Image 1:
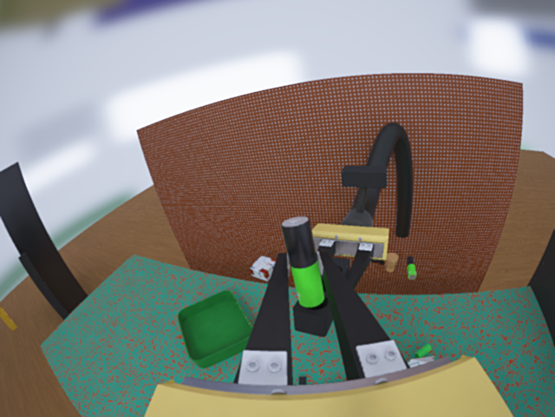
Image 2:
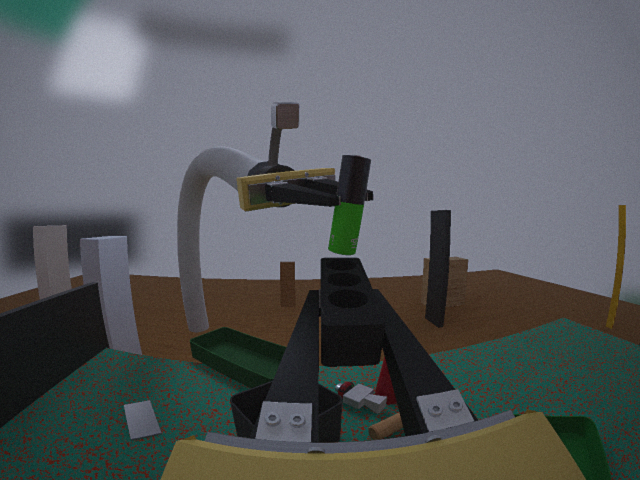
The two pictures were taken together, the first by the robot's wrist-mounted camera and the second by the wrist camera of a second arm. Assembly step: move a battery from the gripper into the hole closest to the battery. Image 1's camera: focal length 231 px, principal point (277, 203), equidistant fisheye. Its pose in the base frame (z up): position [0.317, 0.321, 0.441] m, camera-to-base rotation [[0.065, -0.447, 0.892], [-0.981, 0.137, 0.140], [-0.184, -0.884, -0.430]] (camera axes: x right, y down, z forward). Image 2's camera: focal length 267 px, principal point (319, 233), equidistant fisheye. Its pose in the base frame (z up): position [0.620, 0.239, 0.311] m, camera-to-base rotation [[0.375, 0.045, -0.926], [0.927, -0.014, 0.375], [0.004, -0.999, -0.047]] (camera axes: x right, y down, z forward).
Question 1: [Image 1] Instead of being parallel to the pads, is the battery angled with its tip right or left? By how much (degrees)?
right, 12 degrees
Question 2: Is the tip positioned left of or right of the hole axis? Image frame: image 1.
left
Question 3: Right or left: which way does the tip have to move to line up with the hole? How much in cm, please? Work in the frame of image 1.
right, 0.34 cm
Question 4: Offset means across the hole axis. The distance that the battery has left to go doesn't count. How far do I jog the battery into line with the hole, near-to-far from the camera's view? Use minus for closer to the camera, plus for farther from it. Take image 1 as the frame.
+6.5 mm
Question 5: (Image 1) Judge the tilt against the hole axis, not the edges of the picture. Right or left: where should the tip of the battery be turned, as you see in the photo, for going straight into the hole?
left
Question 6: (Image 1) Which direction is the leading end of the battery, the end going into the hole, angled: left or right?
right
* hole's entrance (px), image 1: (315, 301)
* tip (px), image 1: (311, 299)
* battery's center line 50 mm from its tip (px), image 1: (300, 246)
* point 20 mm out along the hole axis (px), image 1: (315, 283)
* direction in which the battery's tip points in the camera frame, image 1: [0.23, 0.95, 0.22]
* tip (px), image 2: (341, 251)
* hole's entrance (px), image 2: (340, 264)
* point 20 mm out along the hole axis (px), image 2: (341, 238)
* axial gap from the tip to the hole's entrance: 0.83 cm
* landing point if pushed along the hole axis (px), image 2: (341, 261)
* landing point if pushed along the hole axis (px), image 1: (311, 306)
